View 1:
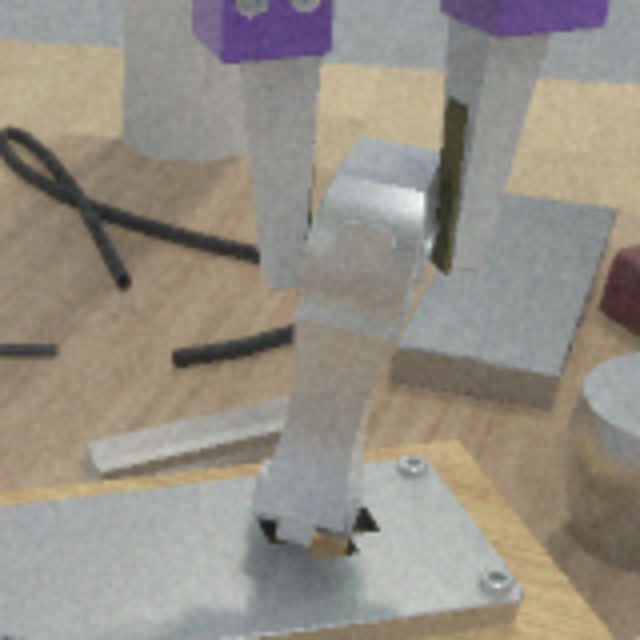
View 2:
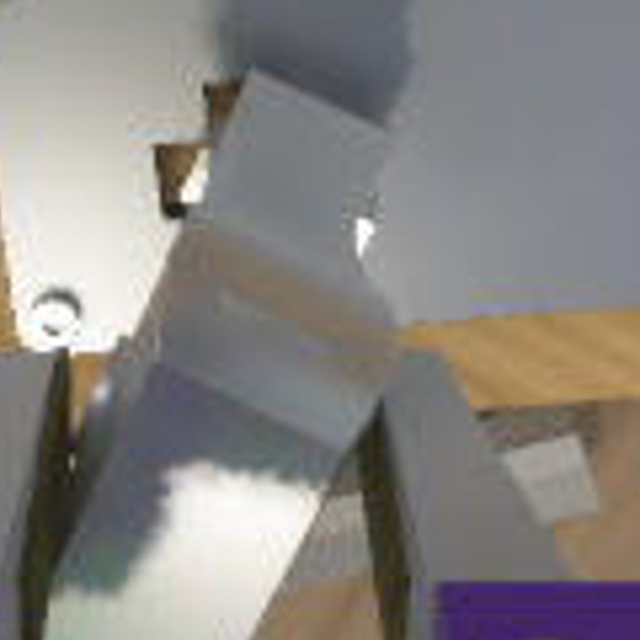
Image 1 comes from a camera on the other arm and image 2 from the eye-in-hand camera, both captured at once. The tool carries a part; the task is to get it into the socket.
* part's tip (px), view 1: (301, 520)
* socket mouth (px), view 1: (318, 524)
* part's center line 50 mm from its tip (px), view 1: (365, 268)
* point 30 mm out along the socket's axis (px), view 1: (339, 386)
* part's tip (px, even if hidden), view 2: (285, 177)
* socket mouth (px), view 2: (255, 174)
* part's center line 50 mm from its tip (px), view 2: (216, 416)
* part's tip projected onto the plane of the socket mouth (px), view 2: (286, 173)
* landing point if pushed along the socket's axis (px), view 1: (300, 526)
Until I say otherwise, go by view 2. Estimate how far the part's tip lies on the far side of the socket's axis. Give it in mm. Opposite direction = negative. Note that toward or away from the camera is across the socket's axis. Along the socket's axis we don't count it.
-0.3
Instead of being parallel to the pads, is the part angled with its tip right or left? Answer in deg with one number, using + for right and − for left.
9.9
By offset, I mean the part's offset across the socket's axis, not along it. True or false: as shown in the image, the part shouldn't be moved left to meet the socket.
False
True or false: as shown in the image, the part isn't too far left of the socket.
True
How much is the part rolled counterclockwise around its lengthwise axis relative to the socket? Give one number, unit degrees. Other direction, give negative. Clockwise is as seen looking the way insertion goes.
-30.0
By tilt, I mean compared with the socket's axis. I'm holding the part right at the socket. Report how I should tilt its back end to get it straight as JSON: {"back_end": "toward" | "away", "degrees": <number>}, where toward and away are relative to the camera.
{"back_end": "toward", "degrees": 3.2}
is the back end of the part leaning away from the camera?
yes
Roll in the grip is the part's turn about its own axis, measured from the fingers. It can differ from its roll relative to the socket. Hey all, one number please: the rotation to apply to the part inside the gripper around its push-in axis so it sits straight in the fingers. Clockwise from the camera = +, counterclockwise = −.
-22.8°
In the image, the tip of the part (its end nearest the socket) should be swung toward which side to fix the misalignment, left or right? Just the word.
left
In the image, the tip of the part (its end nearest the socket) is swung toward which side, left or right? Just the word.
right
